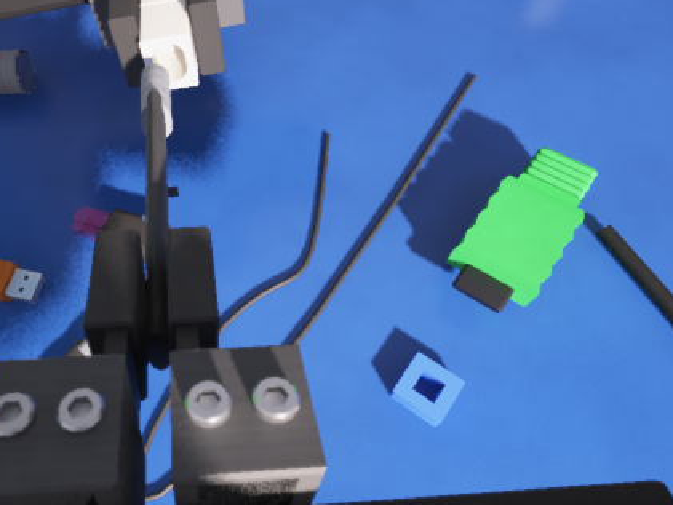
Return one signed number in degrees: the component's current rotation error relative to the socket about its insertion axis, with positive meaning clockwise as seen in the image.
9
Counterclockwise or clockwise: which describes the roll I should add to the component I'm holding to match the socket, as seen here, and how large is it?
Counterclockwise, 9°.
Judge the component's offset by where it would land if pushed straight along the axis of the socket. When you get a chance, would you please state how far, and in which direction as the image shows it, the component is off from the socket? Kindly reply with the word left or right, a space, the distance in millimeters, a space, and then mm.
left 4.2 mm
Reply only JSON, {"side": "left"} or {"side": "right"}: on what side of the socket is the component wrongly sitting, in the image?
{"side": "left"}
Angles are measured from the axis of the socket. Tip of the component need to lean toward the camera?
Yes
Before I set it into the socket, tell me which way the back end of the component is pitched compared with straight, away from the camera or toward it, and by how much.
Toward the camera by 4°
